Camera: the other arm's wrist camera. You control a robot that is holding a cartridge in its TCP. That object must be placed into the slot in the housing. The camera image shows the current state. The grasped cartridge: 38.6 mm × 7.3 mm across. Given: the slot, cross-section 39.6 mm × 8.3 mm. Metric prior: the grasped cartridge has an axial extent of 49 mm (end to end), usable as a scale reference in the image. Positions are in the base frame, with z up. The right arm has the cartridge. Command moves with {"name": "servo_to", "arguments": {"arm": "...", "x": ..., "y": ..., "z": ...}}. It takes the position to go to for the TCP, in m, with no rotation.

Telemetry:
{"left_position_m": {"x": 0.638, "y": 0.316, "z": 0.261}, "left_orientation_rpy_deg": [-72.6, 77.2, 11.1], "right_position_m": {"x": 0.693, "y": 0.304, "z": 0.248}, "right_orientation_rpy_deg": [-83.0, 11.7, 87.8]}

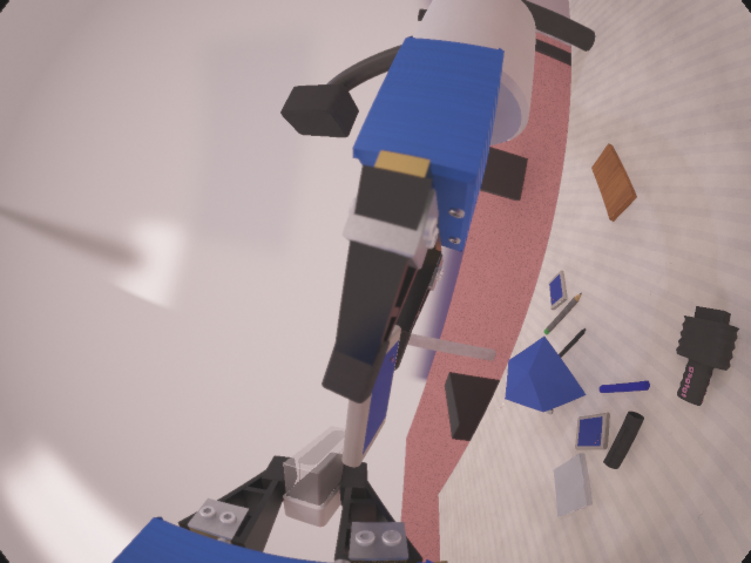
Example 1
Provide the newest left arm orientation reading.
[-72.6, 77.2, 11.1]
